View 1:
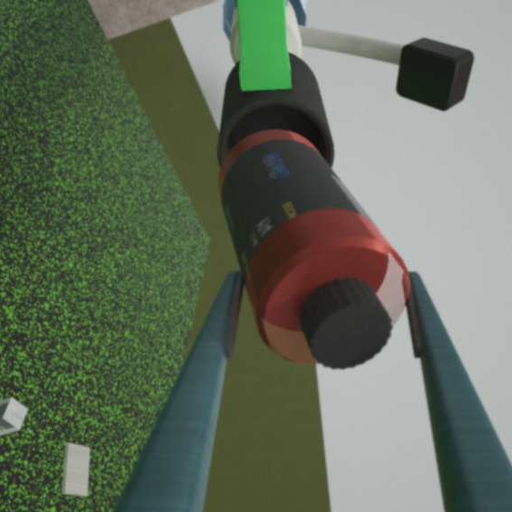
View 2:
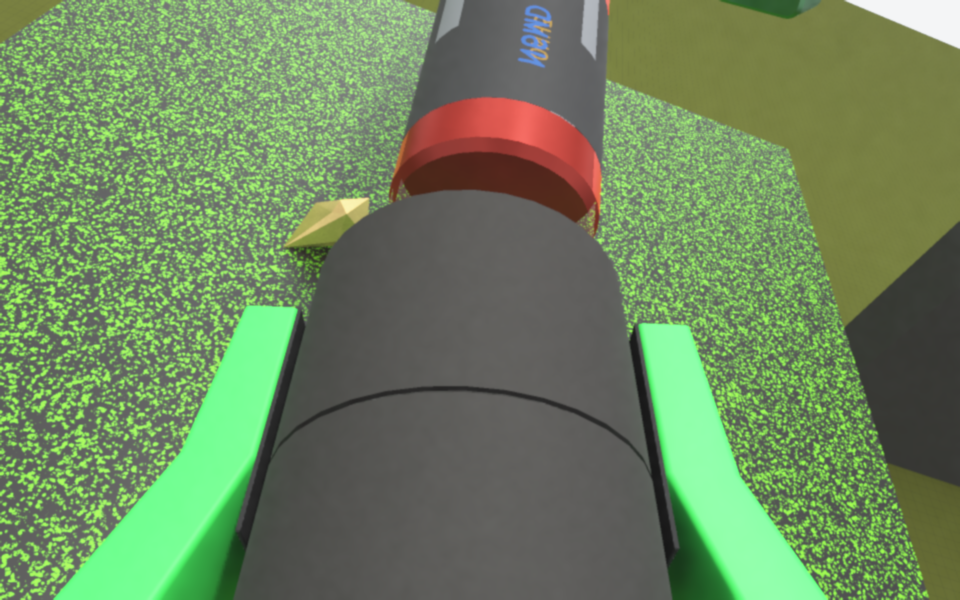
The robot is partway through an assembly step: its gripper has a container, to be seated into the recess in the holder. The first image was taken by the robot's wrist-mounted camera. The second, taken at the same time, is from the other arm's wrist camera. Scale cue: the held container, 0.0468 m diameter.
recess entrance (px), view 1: (276, 156)
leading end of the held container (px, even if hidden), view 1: (272, 181)
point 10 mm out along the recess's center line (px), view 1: (277, 166)
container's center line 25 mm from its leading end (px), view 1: (285, 208)
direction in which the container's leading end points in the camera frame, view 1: [-0.29, -0.56, 0.77]
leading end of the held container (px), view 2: (491, 222)
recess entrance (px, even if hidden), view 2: (468, 311)
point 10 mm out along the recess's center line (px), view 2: (470, 274)
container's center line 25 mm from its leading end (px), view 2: (504, 142)
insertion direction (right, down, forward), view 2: [-0.02, 0.72, -0.70]
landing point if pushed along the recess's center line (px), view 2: (490, 322)
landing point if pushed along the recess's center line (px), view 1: (270, 148)
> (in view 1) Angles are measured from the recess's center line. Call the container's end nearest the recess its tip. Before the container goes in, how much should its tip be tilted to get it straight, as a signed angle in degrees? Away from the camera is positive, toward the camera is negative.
-6°
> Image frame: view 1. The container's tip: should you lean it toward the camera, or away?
toward
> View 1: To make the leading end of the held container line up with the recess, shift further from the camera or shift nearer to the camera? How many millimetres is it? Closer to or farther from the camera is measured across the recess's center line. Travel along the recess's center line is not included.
4 mm further
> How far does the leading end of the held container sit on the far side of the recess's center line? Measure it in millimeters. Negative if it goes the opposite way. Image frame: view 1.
-4
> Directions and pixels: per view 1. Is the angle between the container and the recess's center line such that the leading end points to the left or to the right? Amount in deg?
11° left
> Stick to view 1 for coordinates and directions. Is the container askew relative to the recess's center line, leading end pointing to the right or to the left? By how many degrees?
11° left
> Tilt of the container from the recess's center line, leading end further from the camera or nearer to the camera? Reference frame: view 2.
further
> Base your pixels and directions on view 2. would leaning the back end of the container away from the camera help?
yes
